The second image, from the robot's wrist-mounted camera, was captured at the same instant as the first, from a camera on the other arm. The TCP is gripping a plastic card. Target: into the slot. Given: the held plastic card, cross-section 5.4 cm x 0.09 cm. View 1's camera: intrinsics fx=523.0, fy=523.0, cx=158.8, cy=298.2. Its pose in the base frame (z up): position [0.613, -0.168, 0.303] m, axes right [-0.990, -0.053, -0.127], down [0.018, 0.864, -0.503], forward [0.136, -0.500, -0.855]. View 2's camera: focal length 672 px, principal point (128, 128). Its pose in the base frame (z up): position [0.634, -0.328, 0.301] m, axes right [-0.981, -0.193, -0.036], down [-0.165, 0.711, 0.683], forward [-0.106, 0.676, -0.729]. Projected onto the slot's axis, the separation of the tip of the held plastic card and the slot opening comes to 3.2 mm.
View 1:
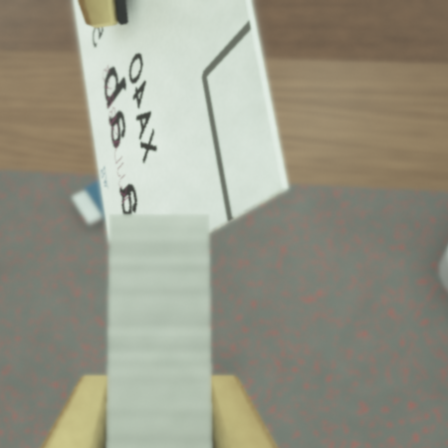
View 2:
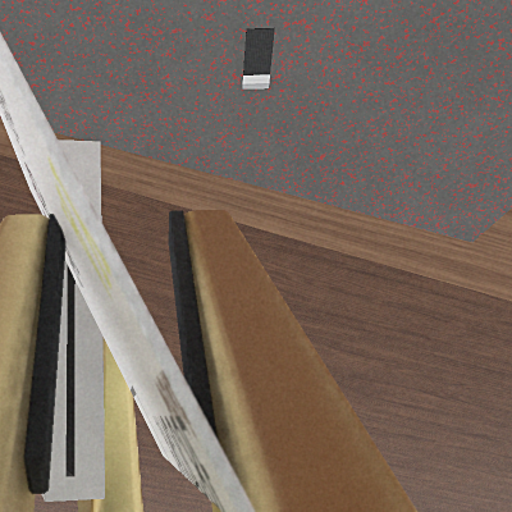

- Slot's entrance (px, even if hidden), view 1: (153, 269)
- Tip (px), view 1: (178, 250)
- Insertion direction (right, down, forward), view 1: [0.00, 0.99, -0.13]
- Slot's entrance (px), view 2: (71, 314)
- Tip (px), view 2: (93, 312)
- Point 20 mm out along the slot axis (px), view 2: (81, 297)
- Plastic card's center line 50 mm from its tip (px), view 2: (78, 252)
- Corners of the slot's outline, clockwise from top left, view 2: (68, 182), (75, 182), (74, 471), (65, 471)
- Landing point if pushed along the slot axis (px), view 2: (92, 314)
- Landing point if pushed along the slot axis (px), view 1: (178, 269)
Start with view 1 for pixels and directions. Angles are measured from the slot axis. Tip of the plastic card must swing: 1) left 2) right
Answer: 1
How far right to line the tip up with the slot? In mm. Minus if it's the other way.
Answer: -4.0
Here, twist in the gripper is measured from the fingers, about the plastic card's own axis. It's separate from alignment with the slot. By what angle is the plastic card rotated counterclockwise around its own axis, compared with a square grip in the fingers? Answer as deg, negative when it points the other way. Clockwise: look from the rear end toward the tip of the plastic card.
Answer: 26
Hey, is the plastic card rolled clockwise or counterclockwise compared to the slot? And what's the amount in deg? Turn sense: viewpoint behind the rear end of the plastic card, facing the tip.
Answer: Counterclockwise, 26 deg
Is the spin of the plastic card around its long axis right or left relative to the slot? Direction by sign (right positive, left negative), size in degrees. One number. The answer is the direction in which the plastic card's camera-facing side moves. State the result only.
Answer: 26
